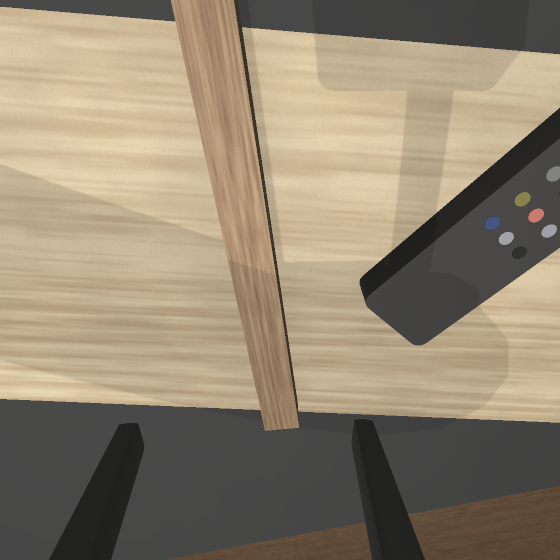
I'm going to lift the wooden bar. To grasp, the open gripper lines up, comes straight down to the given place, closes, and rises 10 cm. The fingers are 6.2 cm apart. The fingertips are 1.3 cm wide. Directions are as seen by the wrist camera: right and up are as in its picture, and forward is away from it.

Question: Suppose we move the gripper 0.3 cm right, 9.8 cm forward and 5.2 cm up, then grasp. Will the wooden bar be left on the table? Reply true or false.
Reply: false

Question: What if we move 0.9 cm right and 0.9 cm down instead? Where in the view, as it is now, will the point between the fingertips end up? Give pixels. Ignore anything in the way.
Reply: (278, 463)

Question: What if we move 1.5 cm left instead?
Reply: (195, 433)
